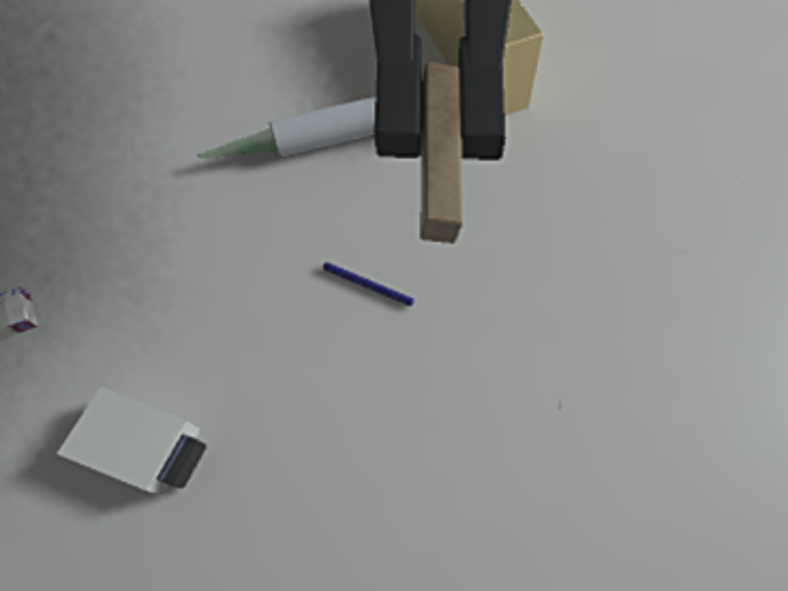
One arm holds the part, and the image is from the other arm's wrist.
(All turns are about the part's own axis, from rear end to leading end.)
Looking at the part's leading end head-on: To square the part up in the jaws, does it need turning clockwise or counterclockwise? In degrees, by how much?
counterclockwise, 10 deg
